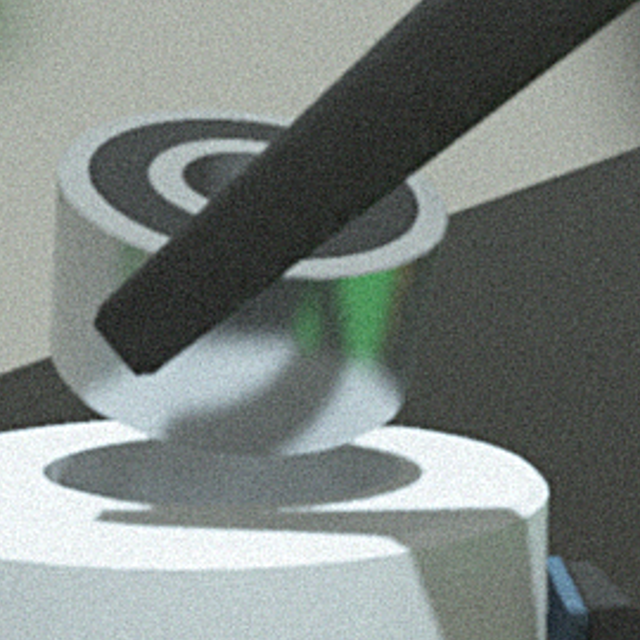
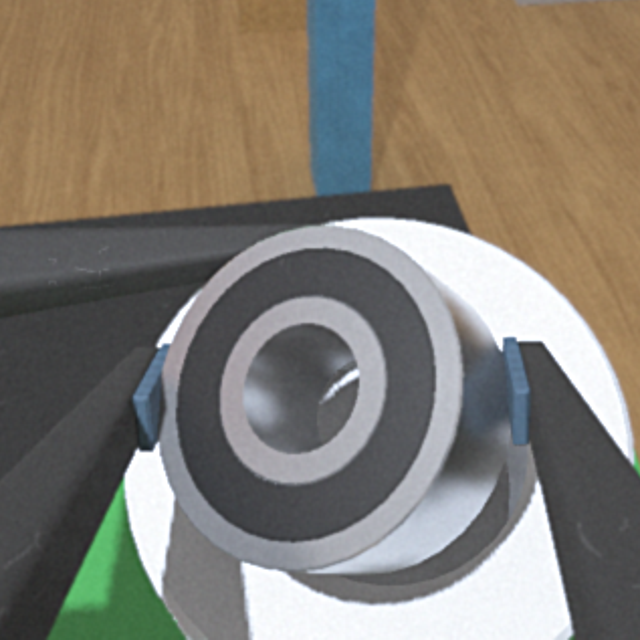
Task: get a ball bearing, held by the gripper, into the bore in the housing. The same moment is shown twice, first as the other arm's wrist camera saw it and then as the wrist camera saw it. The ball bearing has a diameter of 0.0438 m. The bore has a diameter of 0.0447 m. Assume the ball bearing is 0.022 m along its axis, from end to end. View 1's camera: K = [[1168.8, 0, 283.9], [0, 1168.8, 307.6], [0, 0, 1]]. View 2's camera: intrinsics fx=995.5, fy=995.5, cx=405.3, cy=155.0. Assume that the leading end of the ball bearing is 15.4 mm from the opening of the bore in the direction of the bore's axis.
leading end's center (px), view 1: (233, 344)
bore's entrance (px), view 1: (223, 464)
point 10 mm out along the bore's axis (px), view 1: (223, 385)
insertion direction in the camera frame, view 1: [0.00, 1.00, 0.06]
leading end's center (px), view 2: (368, 412)
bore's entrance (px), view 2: (389, 437)
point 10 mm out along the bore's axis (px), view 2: (392, 414)
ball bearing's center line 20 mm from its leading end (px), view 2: (306, 389)
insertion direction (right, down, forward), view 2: [-0.05, 0.59, 0.81]
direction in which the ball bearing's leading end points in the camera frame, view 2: [0.37, 0.37, 0.85]
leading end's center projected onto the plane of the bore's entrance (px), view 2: (365, 449)
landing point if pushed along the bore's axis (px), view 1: (233, 471)
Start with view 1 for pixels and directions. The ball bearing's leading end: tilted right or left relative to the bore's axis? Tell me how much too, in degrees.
left, 7°
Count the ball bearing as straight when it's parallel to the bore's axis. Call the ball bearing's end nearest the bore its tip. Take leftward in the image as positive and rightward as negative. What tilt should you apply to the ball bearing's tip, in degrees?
-7°
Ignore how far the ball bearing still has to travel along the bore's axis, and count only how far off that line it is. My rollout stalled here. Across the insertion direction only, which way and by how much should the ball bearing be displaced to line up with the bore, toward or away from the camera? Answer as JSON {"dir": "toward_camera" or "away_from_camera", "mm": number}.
{"dir": "away_from_camera", "mm": 4}
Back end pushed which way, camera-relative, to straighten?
Away from the camera.
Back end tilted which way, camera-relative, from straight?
Toward the camera.
